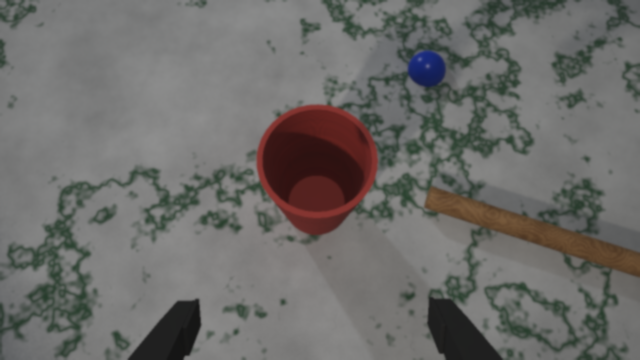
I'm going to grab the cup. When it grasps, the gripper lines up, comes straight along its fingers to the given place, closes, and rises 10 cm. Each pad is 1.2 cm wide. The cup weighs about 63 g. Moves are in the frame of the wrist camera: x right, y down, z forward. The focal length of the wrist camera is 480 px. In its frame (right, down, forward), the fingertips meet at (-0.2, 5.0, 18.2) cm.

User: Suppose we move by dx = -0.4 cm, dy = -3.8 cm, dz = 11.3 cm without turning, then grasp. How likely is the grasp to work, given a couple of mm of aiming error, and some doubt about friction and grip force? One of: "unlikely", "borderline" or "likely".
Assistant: borderline
